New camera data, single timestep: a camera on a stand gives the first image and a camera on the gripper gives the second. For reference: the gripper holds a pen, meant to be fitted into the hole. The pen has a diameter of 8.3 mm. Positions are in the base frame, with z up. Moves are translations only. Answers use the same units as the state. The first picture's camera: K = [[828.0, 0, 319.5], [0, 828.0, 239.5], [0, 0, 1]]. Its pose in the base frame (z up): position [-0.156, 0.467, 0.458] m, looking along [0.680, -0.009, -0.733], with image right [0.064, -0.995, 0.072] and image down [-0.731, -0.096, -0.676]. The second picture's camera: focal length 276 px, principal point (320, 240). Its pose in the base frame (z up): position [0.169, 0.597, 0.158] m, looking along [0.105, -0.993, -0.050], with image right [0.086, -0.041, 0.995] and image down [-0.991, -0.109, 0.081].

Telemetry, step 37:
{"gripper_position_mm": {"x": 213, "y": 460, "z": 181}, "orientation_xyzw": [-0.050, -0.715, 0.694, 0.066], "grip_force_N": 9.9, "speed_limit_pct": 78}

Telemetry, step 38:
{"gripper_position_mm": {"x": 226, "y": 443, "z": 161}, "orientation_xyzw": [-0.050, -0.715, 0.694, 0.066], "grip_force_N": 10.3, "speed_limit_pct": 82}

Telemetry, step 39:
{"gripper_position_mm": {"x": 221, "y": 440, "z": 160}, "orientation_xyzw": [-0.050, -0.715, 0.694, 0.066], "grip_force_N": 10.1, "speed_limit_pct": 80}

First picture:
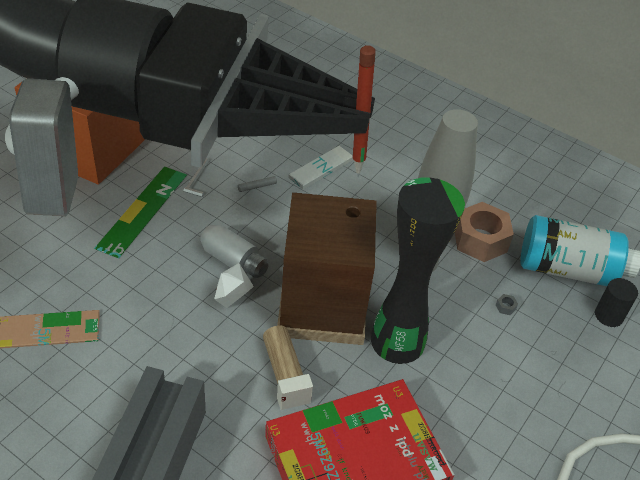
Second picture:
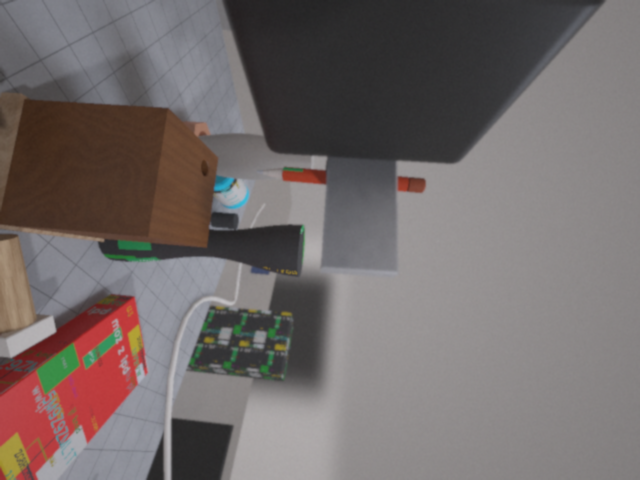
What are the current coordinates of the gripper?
{"x": 221, "y": 440, "z": 160}
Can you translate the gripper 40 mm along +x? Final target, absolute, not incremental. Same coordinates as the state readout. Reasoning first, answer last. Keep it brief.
Now at {"x": 221, "y": 440, "z": 160}
Move by {"x": 40, "y": 0, "z": 0}
x: 221 + 40 = 261
y: 440 + 0 = 440
z: 160 + 0 = 160
Answer: {"x": 261, "y": 440, "z": 160}
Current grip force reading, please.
10.1 N
